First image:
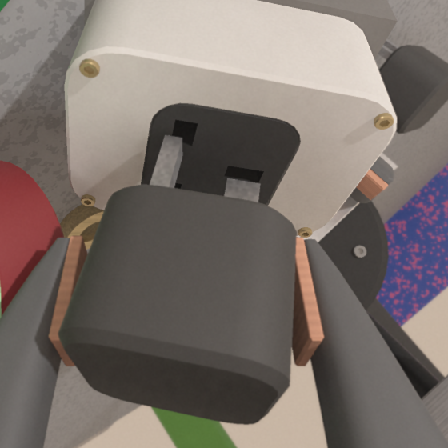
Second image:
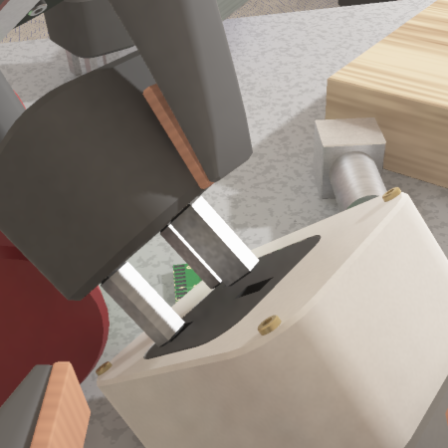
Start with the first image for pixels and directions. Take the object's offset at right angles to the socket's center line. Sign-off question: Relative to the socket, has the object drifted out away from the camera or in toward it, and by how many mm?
Out away from the camera, 0.9 mm
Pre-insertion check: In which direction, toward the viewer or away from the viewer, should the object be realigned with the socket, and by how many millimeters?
Toward the viewer, 0.9 mm
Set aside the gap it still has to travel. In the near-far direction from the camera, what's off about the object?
It's too far from the camera.
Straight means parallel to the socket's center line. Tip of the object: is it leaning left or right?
Right.
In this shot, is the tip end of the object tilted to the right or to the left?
It's tilted to the right.
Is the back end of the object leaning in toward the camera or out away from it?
away
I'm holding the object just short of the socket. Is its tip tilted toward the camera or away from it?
Toward the camera.
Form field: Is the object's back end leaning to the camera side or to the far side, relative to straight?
The back end leans 2° to the far side.
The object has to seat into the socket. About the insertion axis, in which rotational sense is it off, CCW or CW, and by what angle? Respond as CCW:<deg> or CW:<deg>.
CCW:9
